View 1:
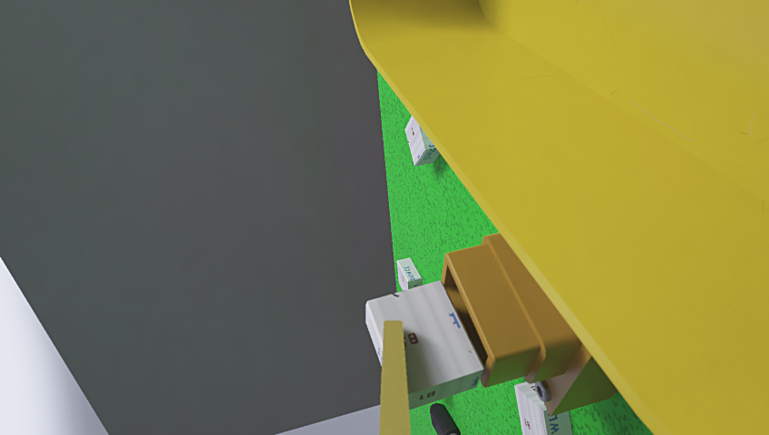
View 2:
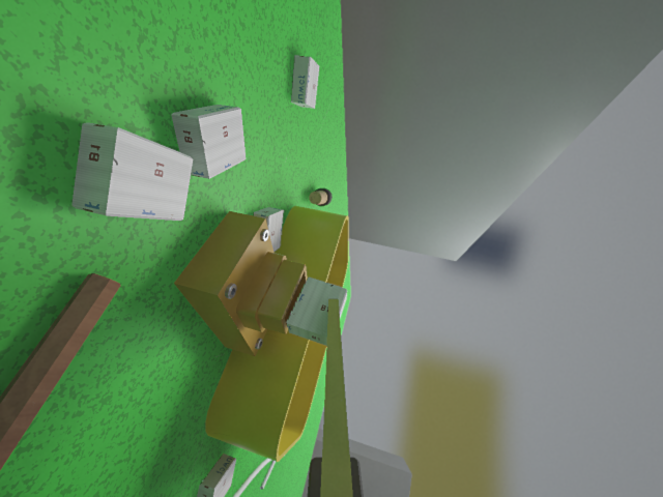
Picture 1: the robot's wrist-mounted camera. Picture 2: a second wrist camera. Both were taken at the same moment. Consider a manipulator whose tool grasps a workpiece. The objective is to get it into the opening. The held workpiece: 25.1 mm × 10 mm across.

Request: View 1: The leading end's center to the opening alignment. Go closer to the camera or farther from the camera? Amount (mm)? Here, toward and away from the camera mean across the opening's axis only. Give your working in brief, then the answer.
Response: View 1: leading end at [460, 331], opening at [463, 318]
View 2: leading end at [297, 303], opening at [296, 298]
Let g be the gap along the axis, d the offset away from view 1's camera, and s the offset downward in view 1
s ≈ 2.8 mm
In view 1 it looks 1.7 mm out along the axis: 0.96 g + 0.28 d = 1.7
In view 2 it looks 2.1 mm across the axis (down is positive): -0.79 d + 0.61 s = 2.1
Solving: g = 1.9 mm, d = -0.5 mm
Answer: 0.5 mm farther

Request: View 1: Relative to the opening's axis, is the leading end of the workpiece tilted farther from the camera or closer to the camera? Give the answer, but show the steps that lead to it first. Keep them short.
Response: Leading end at [460, 331]
20 mm back along its center line: [383, 355]
If it were straight, that would be at [382, 352]
The difference has a component of 0.4 px closer to the camera
At about 0.49 px/mm, that's 0.4 / 0.49 = 0.8 mm
Its tail end leans asin(0.8 / 20) = 2° that way, so its leading end points farther from the camera
Answer: farther

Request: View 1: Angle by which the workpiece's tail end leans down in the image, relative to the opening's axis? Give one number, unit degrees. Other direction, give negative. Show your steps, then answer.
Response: Leading end at [460, 331]
20 mm back along its center line: [383, 355]
If it were straight, that would be at [382, 352]
The difference has a component of 3.2 px down in the image
At about 4.31 px/mm, that's 3.2 / 4.31 = 0.7 mm
Its tail end leans asin(0.7 / 20) = 2° that way, so its leading end points up in the image
Answer: 2
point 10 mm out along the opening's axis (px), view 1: [425, 328]
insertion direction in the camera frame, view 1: [0.96, -0.21, 0.18]
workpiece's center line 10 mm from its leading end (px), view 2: [317, 310]
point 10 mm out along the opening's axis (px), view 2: [315, 303]
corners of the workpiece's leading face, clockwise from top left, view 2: [306, 278], [307, 287], [288, 330], [286, 322]
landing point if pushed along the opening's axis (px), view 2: [294, 302]
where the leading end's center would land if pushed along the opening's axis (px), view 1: [467, 329]

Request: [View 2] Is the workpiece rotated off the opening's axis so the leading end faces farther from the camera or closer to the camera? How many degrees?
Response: 0°

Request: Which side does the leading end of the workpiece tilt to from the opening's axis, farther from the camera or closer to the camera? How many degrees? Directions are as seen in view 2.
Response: 0°
